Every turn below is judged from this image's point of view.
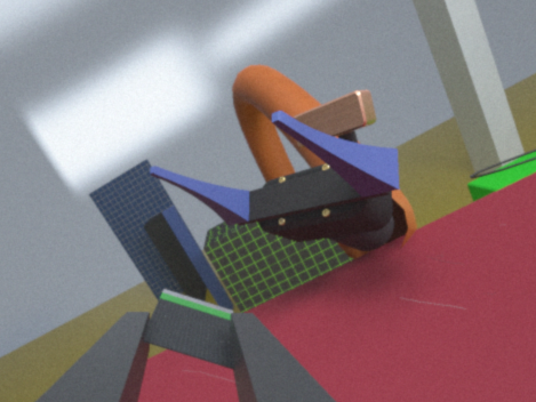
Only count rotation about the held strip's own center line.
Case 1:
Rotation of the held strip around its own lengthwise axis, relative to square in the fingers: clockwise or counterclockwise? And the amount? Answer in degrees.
16.2 degrees clockwise
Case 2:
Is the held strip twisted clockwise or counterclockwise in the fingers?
Clockwise
